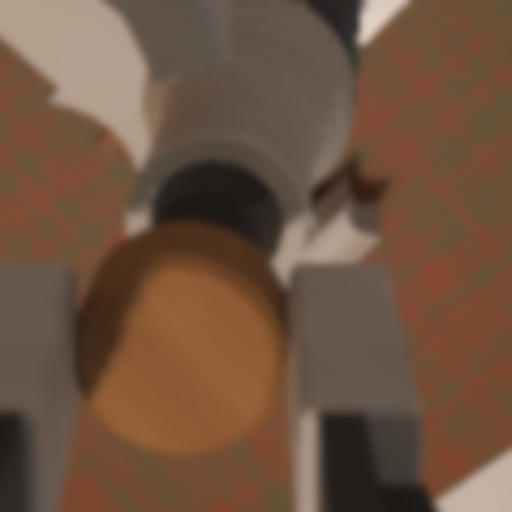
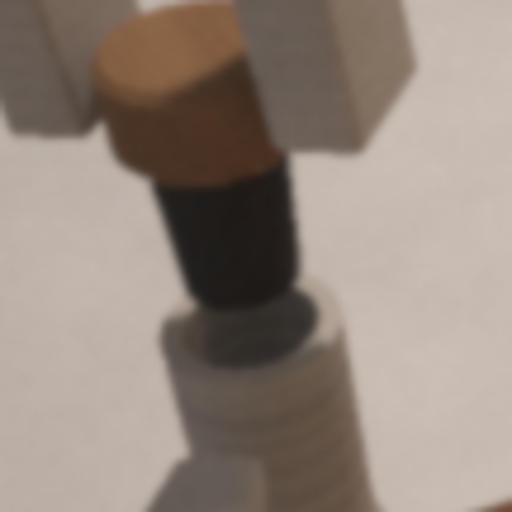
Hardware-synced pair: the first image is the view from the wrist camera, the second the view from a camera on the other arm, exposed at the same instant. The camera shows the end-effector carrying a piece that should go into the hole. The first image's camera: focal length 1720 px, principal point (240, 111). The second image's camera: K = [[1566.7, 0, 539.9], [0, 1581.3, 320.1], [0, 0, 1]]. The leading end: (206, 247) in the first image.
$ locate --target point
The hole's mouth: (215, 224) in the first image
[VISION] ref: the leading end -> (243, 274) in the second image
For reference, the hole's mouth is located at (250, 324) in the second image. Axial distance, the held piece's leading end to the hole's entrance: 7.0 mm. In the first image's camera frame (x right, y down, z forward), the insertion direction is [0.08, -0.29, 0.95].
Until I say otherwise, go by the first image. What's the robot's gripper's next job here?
It's lined up and straight, so push it straight in.
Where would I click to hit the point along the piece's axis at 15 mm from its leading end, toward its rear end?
(191, 304)
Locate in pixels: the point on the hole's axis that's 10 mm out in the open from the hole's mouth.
(206, 258)
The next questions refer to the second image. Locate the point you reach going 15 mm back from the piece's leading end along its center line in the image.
(217, 156)
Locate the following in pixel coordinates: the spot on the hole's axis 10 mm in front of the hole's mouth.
(234, 251)
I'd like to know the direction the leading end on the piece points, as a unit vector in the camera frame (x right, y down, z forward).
[0.06, 0.78, 0.63]
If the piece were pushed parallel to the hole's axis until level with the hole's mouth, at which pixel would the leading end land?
(254, 324)
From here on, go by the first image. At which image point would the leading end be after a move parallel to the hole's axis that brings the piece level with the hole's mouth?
(212, 224)
